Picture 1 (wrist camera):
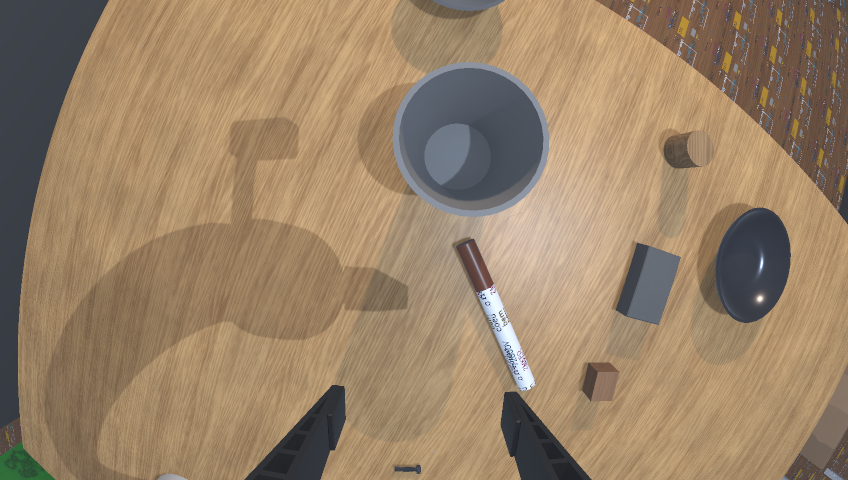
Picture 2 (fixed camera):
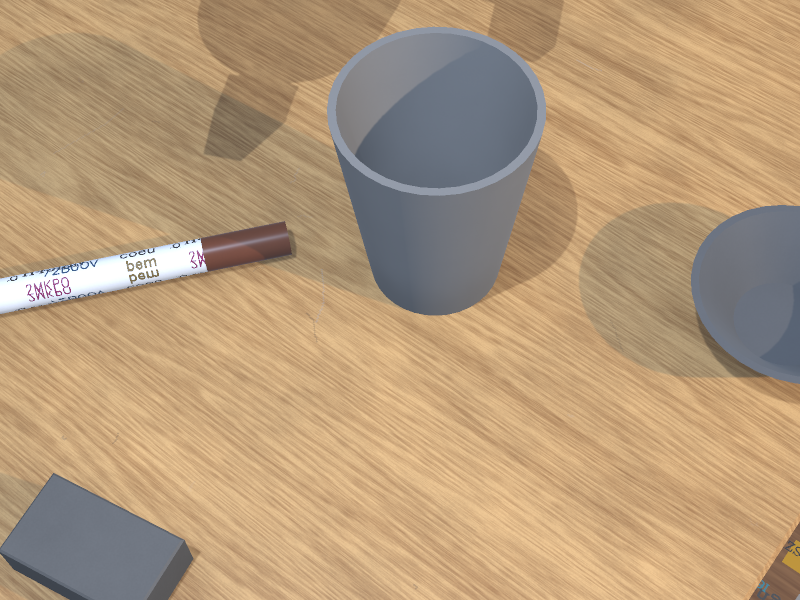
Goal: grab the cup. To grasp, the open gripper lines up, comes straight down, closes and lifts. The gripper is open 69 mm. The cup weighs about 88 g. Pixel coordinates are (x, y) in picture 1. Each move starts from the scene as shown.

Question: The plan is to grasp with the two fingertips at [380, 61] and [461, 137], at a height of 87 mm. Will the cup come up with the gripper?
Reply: Yes.

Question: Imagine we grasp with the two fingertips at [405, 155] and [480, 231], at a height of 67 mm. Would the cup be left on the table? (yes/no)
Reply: yes

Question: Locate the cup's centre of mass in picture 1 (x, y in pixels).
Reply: [463, 149]

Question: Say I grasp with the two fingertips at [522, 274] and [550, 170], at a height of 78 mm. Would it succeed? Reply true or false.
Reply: false

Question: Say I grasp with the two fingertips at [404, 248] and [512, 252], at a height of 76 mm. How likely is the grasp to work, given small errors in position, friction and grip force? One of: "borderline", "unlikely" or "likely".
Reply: unlikely

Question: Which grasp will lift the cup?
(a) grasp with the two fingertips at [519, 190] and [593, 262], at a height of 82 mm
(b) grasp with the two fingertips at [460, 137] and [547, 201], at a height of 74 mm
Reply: (b)
